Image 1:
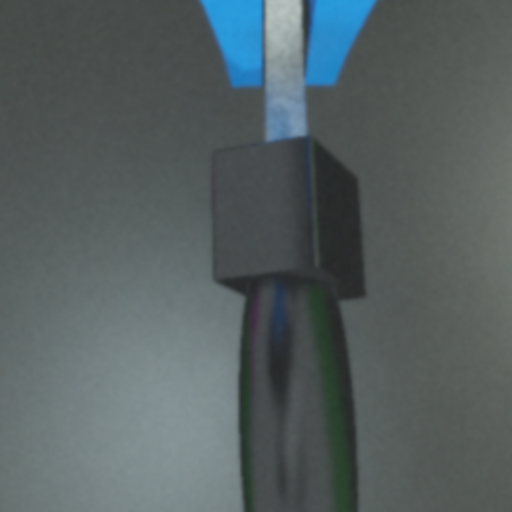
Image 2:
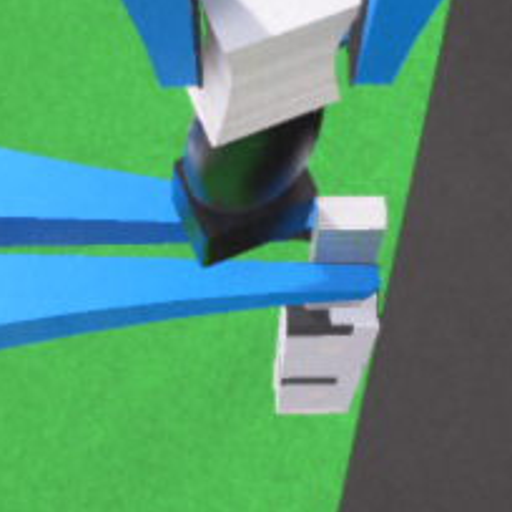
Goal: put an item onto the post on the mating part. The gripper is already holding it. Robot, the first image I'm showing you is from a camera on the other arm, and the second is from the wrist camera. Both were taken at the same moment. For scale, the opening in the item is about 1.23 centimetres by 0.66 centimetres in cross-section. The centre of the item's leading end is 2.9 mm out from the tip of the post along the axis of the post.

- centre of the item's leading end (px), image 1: [287, 165]
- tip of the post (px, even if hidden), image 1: [287, 196]
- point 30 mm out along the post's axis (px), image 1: [294, 400]
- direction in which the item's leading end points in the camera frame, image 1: [-0.03, -0.93, 0.37]
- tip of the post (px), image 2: [351, 212]
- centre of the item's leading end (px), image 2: [239, 212]
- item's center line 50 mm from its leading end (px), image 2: [261, 94]
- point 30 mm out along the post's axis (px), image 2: [365, 151]
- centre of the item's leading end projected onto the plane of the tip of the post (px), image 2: [239, 217]
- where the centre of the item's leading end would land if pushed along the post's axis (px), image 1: [286, 144]
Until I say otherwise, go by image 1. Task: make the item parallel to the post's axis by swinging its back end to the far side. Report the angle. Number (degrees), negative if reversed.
-4
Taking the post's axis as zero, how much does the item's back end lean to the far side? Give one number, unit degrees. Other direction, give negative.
4
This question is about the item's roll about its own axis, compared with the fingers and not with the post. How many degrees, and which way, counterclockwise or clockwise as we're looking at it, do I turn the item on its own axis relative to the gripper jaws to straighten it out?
23 degrees clockwise
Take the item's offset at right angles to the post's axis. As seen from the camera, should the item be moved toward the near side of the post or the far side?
far
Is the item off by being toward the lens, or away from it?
Toward the lens, 19.1 mm.
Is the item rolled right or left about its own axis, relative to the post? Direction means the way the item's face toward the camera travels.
left
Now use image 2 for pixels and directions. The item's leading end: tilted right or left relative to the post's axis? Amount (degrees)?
left, 4°
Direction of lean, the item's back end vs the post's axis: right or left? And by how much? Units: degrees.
right, 4°
